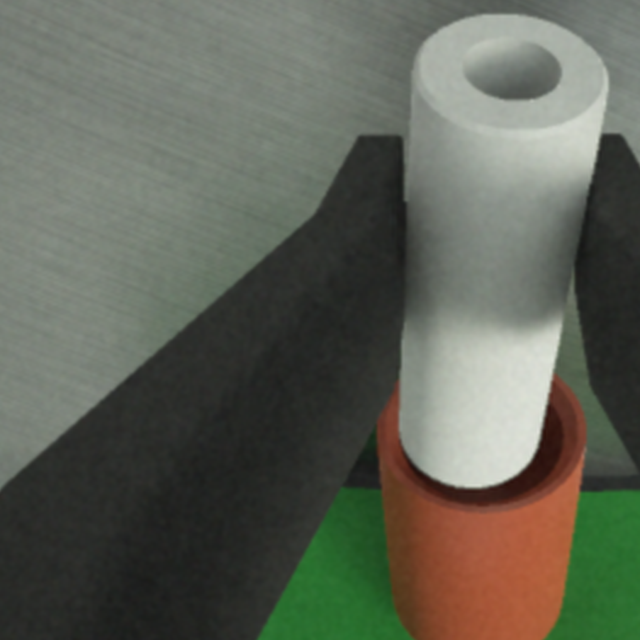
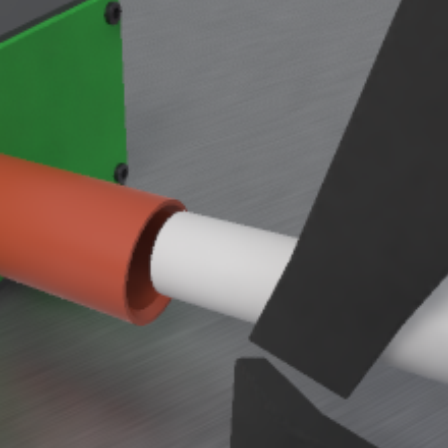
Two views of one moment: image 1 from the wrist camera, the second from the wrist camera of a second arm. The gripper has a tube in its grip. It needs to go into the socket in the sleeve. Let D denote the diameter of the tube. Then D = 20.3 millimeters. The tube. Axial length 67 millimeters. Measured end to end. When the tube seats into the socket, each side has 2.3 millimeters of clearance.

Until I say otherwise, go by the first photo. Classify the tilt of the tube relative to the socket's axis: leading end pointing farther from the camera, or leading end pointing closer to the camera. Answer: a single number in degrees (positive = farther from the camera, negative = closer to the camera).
4

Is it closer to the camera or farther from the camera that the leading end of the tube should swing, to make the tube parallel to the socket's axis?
Closer

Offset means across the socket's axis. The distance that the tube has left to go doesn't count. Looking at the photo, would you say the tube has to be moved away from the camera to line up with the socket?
Yes

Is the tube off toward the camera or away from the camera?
toward the camera
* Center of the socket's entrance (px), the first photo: (481, 426)
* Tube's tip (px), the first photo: (469, 427)
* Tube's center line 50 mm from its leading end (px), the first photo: (497, 187)
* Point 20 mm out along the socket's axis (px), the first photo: (484, 340)
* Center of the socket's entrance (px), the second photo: (158, 263)
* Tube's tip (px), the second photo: (175, 253)
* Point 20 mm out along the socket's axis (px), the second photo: (235, 287)
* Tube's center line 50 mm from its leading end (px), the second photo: (387, 312)
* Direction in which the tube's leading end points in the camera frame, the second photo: [-0.78, -0.26, 0.57]
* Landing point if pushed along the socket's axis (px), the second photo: (162, 249)
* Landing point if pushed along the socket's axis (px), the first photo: (469, 441)

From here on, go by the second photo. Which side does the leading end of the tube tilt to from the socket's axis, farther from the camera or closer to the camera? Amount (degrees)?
Farther, 5 degrees

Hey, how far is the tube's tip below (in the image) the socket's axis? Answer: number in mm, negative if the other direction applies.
-3
